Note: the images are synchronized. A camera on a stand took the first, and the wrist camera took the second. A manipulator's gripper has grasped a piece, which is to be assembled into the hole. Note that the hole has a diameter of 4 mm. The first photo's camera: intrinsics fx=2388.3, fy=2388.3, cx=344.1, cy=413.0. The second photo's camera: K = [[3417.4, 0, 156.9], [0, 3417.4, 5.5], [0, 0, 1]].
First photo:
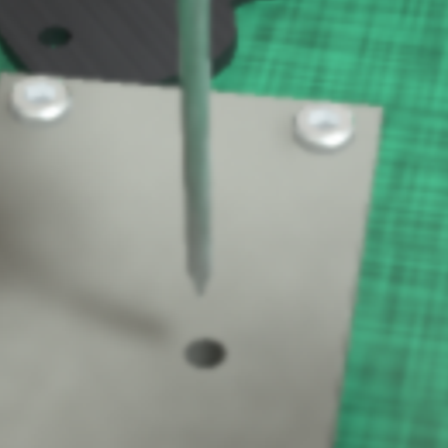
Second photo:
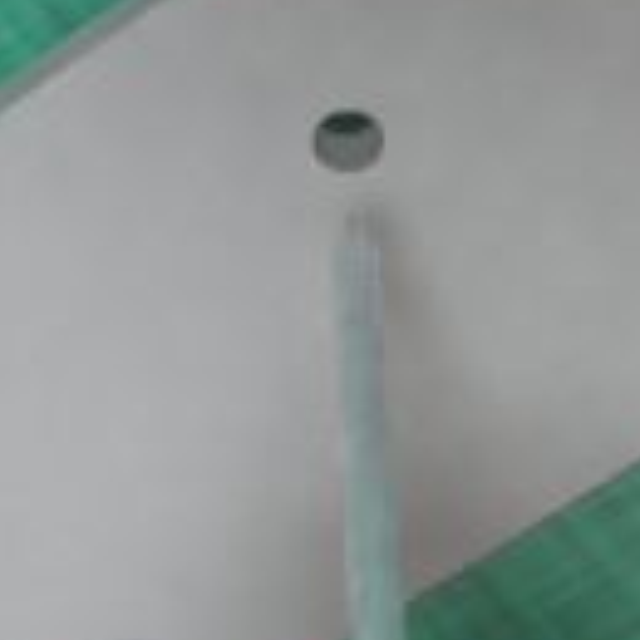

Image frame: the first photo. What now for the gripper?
It's lined up and straight, so slide it straight in.
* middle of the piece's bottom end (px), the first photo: (200, 297)
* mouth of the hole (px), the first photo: (205, 353)
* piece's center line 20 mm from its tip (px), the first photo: (196, 129)
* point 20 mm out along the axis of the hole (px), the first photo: (201, 193)
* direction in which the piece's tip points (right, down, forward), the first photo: [-0.03, 0.68, 0.73]
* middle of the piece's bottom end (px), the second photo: (352, 217)
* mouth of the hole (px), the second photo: (348, 141)
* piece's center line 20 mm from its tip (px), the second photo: (365, 437)
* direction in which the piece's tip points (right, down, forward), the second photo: [0.02, -0.47, 0.88]
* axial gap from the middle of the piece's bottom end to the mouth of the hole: 7 mm
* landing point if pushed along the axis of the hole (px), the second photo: (348, 149)
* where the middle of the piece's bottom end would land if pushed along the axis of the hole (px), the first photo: (201, 350)
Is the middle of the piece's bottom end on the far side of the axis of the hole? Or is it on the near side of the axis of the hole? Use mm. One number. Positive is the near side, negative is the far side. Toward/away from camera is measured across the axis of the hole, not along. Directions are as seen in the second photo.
0
